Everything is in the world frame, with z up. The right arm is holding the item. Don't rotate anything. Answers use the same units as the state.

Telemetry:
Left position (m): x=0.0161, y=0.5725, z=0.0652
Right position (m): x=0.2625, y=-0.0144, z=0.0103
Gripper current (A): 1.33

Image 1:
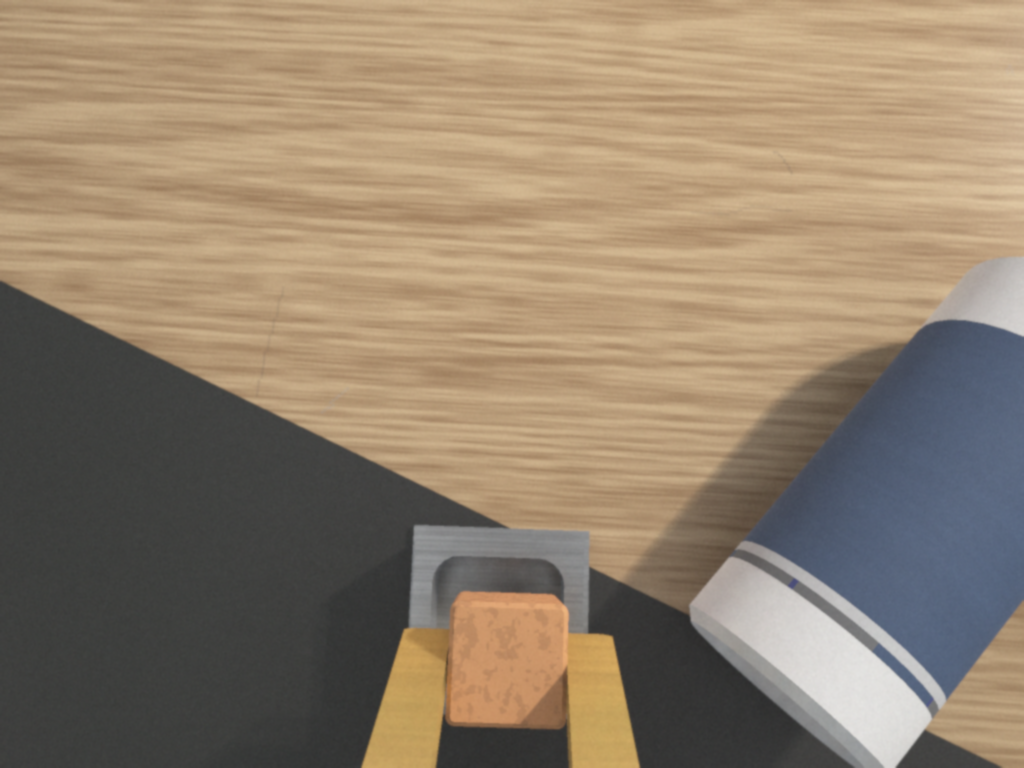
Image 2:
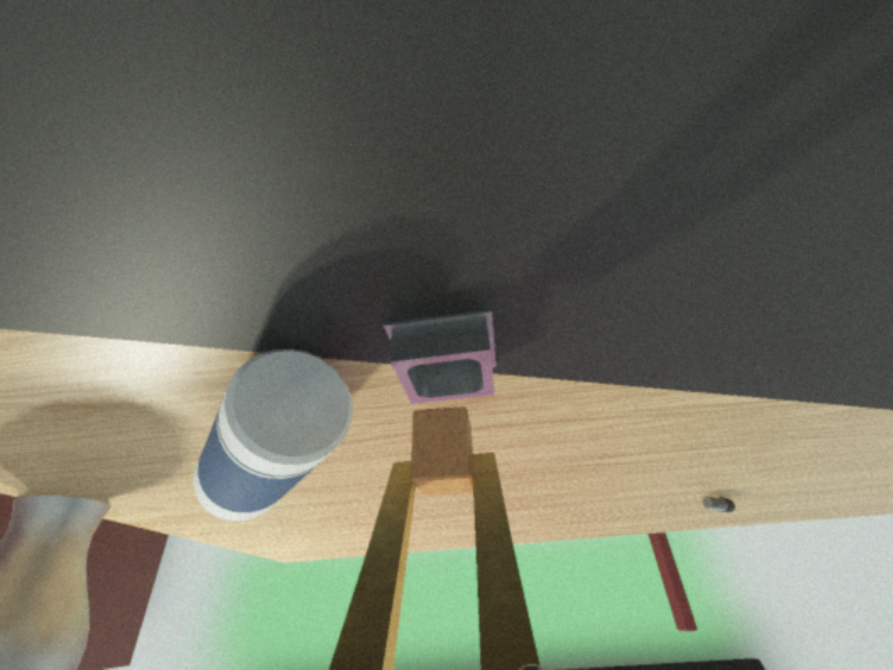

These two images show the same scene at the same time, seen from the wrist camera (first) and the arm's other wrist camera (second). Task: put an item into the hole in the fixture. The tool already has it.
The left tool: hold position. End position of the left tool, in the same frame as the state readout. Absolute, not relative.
x=0.0161, y=0.5725, z=0.0652
